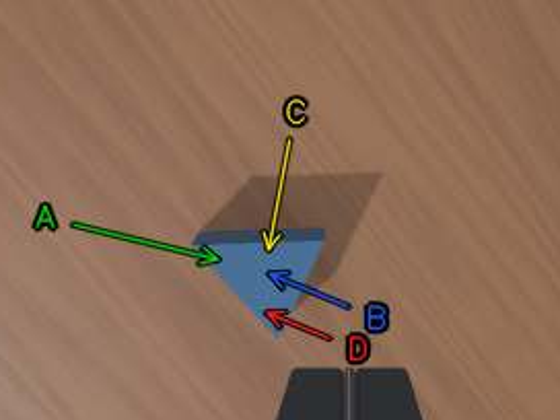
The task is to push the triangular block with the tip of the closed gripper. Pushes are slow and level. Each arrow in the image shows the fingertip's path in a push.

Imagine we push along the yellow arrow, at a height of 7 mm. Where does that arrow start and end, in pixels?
From [289, 139] to [268, 249]

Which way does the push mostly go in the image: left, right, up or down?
down

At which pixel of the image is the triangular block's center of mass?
[266, 268]

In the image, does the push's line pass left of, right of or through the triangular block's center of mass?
Through it

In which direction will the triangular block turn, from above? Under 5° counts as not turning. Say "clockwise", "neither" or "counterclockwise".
neither
